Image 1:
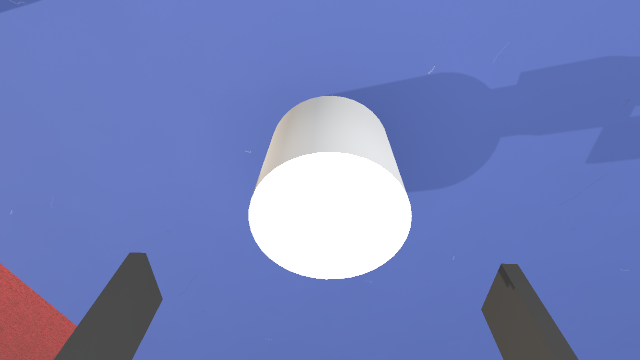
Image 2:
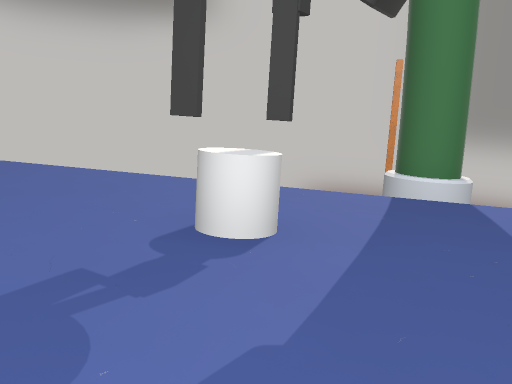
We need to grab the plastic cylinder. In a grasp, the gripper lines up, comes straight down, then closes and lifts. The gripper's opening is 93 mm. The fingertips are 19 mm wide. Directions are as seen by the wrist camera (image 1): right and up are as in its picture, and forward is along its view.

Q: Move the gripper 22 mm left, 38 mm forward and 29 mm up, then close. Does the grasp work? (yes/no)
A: no
